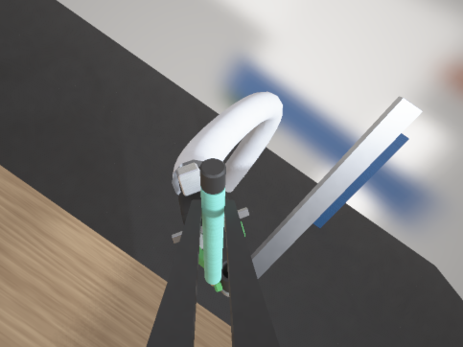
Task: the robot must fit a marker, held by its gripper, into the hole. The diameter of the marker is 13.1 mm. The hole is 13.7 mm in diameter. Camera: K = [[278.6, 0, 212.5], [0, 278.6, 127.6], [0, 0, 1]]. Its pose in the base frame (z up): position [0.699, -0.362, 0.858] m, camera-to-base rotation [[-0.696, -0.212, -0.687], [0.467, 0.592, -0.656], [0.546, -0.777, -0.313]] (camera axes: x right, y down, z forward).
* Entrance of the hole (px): [229, 269]
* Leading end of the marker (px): [213, 285]
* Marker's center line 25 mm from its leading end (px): [213, 272]
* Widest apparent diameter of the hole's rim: 17 px
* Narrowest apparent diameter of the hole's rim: 16 px
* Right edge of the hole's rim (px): [237, 268]
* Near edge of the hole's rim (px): [231, 278]
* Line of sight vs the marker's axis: 20°
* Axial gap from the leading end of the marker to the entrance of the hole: 4.5 mm
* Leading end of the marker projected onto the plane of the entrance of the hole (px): [213, 287]
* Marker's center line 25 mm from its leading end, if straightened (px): [210, 275]
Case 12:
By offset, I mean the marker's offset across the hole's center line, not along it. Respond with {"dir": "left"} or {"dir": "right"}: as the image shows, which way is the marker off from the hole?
{"dir": "left"}
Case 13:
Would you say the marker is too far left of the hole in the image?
Yes
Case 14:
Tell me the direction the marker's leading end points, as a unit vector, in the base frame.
[-0.60, 0.03, -0.80]
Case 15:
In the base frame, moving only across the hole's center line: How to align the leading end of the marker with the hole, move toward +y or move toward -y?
-y
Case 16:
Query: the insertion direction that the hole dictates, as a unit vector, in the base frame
[-0.67, 0.00, -0.74]
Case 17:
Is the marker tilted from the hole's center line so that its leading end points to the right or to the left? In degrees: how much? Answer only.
4° left
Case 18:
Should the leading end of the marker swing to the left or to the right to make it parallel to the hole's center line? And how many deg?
4° right
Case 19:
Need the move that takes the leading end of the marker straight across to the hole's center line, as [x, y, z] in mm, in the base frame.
[-14.1, -5.5, 12.9]
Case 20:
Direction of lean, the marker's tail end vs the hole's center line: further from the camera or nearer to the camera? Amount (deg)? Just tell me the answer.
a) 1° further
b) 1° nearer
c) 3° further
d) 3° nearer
c
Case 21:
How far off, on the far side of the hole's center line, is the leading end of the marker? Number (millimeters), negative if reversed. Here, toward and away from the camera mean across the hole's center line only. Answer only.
-12.0
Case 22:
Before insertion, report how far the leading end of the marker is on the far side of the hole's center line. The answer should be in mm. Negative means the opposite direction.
-12.0
